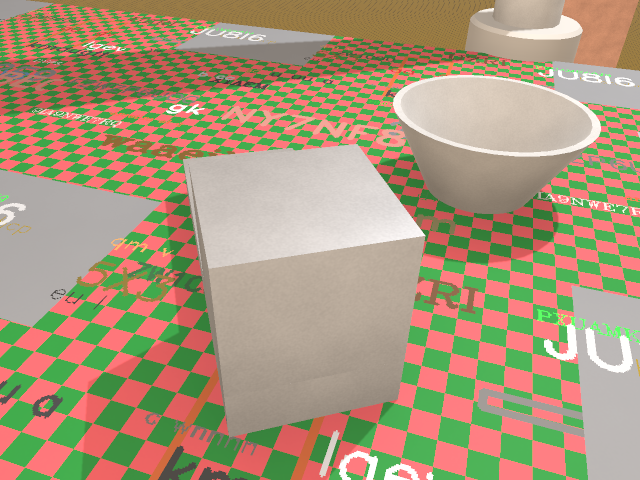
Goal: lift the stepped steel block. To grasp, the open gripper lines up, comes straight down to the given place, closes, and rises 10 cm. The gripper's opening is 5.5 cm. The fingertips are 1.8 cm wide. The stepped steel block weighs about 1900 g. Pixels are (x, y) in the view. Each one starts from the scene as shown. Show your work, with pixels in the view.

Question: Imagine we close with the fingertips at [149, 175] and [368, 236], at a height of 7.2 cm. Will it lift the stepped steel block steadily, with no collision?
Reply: Way in: clear.
Between the pads: nothing. They close 1.1 cm short of it.
Answer: No

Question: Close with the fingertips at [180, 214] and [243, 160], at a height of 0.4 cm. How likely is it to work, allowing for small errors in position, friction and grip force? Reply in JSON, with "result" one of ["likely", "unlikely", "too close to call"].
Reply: Way in: a finger hits the stepped steel block at [192, 193].
Answer: {"result": "unlikely"}
